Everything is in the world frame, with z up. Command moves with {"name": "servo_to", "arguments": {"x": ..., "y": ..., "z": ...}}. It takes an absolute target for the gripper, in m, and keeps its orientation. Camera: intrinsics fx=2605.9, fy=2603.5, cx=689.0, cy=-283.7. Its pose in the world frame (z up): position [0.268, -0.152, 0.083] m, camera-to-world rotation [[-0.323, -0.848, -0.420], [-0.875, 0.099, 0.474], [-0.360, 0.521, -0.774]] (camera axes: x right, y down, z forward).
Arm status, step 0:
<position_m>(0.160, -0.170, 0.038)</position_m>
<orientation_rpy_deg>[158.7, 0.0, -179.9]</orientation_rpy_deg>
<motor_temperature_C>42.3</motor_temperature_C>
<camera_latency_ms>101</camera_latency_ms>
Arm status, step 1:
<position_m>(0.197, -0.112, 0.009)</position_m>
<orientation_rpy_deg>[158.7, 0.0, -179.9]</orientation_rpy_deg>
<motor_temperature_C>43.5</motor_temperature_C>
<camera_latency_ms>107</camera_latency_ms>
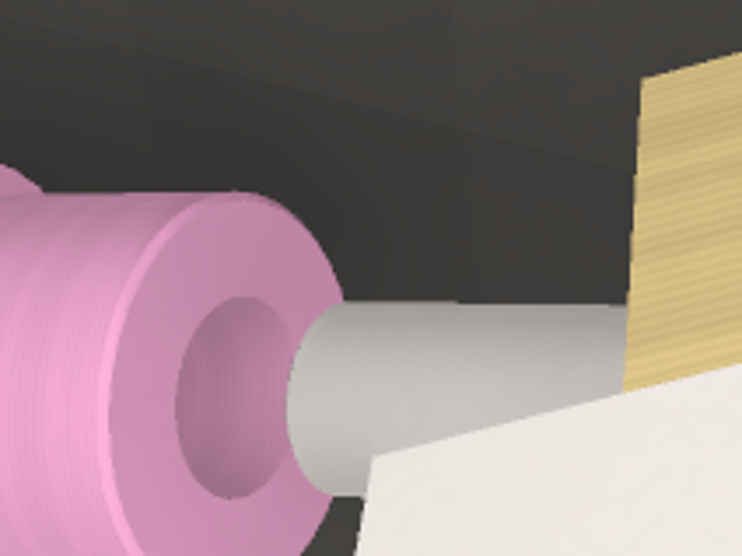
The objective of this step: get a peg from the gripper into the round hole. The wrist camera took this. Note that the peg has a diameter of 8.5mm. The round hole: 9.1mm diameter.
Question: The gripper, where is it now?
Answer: (0.197, -0.112, 0.009)
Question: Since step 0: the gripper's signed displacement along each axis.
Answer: (0.037, 0.058, -0.029)
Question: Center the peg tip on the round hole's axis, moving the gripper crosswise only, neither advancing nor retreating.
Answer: {"name": "servo_to", "arguments": {"x": 0.197, "y": -0.112, "z": 0.009}}
